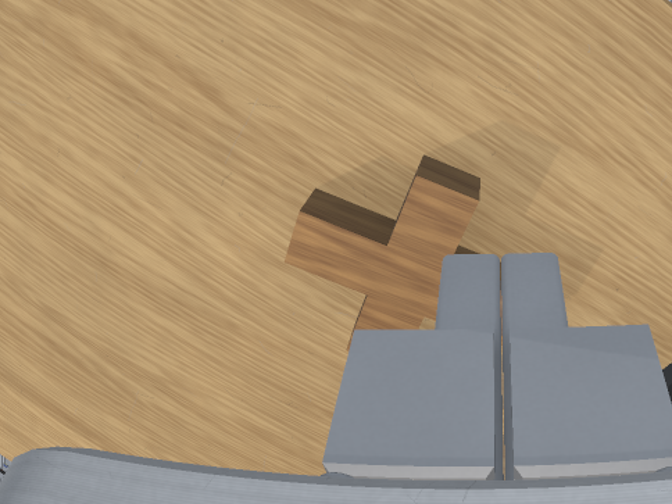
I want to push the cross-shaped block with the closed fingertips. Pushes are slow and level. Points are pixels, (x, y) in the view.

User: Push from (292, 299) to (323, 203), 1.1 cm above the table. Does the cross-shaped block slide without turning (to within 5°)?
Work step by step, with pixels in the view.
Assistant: In the view, it goes mostly up.
The center of mass is at (409, 268).
The push's line passes left of the center of mass.
Pushing up, left of the center of mass, turns it clockwise.
Answer: No
